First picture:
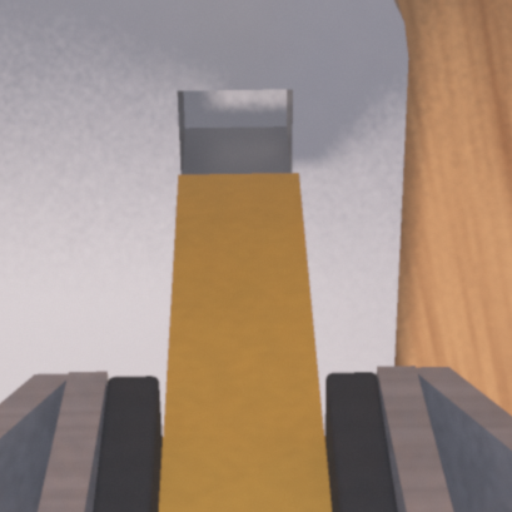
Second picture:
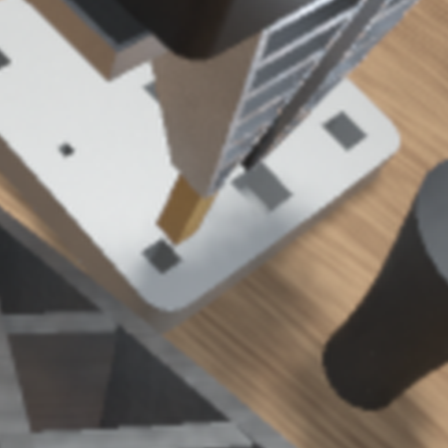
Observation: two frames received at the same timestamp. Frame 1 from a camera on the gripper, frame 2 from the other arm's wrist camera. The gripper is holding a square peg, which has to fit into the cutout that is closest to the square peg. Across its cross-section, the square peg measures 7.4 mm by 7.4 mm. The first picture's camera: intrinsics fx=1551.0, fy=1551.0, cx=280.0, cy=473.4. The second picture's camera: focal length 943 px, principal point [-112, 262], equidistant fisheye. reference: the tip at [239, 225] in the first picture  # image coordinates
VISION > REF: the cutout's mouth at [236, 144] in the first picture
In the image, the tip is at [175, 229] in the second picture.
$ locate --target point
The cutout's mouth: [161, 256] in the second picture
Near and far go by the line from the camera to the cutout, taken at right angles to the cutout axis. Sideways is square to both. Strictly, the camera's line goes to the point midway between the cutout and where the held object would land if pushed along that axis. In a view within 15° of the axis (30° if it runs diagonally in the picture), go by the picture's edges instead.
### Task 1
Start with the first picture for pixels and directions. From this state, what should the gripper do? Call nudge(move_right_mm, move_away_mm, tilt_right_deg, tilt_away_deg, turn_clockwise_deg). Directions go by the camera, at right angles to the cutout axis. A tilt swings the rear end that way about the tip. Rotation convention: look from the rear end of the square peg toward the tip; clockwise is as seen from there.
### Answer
nudge(-0.1, 0.1, 0, 0, 0)
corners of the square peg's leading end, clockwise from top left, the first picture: [185, 178], [291, 176], [291, 271], [189, 273]
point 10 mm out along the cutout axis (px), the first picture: [237, 206]
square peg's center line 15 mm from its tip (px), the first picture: [242, 347]
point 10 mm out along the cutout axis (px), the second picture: [172, 235]
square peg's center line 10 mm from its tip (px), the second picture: [187, 206]
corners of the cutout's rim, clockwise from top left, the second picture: [140, 252], [162, 237], [183, 260], [160, 275]
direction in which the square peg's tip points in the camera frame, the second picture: [-0.01, 0.49, 0.87]
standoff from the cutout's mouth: 13.0 mm
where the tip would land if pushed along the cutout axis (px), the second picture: [161, 256]
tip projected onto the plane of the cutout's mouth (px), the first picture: [237, 142]
